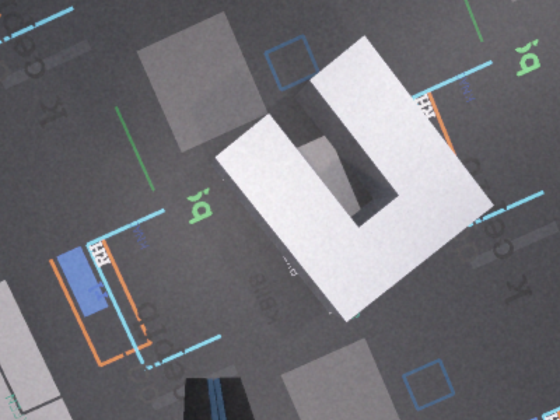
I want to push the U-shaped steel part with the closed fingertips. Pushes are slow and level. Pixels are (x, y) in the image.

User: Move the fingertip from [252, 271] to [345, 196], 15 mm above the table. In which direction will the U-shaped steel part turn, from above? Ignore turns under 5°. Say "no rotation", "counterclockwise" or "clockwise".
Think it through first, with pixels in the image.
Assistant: In the image, it goes mostly right.
The center of mass is at [348, 189]. Projected to the push's height, it's at [353, 188].
The push's line passes through the center of mass.
Pushing right, through the center of mass, slides it with almost no turn.
Answer: no rotation
